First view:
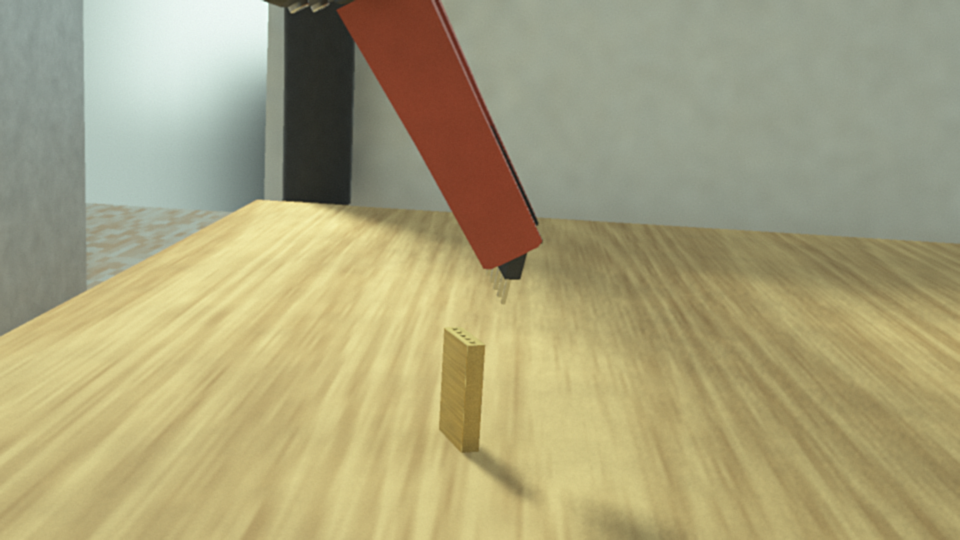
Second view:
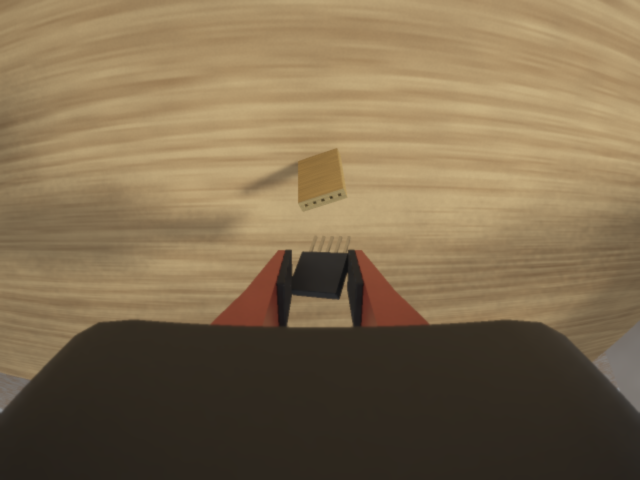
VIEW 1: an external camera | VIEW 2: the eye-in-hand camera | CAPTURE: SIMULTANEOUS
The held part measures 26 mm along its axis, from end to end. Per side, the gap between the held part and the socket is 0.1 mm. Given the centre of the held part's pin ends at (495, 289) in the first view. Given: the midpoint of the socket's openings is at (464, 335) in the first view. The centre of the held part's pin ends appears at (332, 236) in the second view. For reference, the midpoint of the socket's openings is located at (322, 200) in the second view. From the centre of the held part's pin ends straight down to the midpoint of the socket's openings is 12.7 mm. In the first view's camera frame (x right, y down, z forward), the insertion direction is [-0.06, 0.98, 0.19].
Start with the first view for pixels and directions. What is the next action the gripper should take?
Swing the held part's back end 8 degrees left and 19 degrees away from the camera, pivoting on its tip. Move the held part 7.6 mm left and 3.2 mm towards the camera. Then push it straight in.
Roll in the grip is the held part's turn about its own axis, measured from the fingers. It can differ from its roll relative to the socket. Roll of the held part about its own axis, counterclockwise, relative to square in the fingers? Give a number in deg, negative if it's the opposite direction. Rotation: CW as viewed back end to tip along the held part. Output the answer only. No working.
+20
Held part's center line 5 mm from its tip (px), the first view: (498, 273)
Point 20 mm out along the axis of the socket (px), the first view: (468, 262)
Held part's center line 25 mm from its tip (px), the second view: (313, 292)
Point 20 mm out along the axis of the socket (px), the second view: (325, 237)
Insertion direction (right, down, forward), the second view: [-0.05, -0.73, 0.69]
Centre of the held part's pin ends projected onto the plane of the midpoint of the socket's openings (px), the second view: (330, 214)
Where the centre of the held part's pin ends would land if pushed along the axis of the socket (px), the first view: (492, 334)
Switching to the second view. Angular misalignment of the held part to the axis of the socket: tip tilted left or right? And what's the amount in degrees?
Right, 20 degrees
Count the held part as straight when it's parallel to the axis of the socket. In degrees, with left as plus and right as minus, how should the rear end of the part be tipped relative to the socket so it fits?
-20°
